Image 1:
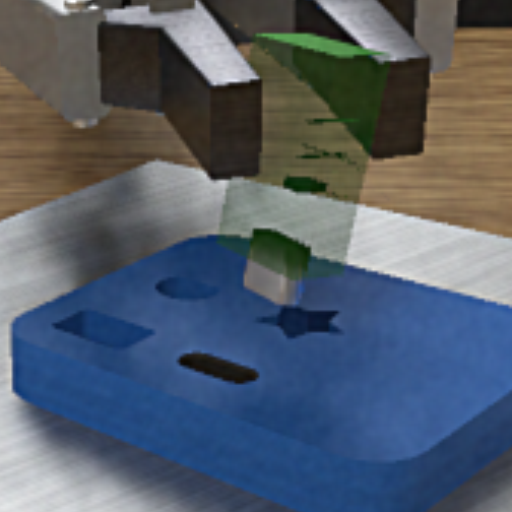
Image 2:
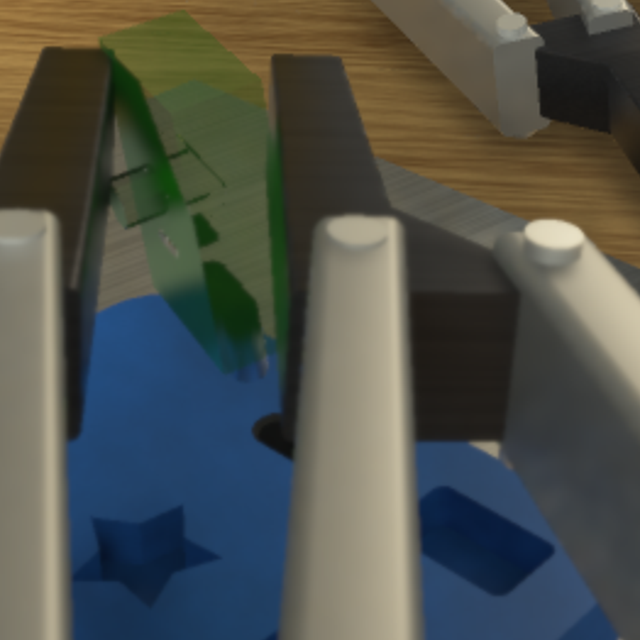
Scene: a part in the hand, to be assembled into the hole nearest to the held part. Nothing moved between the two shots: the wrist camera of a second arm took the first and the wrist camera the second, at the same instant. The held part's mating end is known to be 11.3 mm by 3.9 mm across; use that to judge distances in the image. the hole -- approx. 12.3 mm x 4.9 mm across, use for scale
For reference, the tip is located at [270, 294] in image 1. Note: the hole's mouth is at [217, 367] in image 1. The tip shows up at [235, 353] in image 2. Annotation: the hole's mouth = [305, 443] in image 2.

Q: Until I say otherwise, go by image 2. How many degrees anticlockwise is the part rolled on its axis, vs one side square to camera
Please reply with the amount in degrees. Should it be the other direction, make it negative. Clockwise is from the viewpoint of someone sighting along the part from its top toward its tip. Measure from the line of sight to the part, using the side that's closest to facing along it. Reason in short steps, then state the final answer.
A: Across its tip, its midline runs from [219, 360] to [251, 346]
Square to the camera, that would run from [218, 357] to [252, 349]
So it's rolled about 18° anticlockwise
Final answer: +18

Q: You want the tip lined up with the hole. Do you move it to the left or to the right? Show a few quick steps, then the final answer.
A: Tip at [235, 353], hole at [305, 443]
Gap along the axis ≈ 11.9 mm
Pushed straight in, it lands at [239, 445]
Its miss has a component of 65.5 px to the left
Scale that way ≈ 9.33 px/mm
Offset = 65.5 / 9.33 = 7.0 mm
Final answer: Right

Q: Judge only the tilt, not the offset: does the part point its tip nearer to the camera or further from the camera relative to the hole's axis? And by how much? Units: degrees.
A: Further, 4 degrees

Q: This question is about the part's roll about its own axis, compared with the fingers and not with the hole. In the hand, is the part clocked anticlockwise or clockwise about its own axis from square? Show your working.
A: Across its tip, its midline runs from [219, 360] to [251, 346]
Square in the fingers, that would run from [217, 356] to [253, 351]
So it's rolled about 25° anticlockwise
Final answer: Anticlockwise

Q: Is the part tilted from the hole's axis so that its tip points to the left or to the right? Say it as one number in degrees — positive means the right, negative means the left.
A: +7

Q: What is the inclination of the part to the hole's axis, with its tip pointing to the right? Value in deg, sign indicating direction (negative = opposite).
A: +7

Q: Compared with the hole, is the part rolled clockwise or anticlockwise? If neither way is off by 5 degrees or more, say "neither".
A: Clockwise
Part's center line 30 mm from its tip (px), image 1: [311, 85]
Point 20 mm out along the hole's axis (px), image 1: [226, 243]
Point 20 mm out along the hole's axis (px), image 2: [301, 286]
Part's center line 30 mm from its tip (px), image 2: [187, 108]
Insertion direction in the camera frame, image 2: [-0.01, 0.90, 0.44]
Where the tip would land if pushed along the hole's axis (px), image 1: [264, 366]
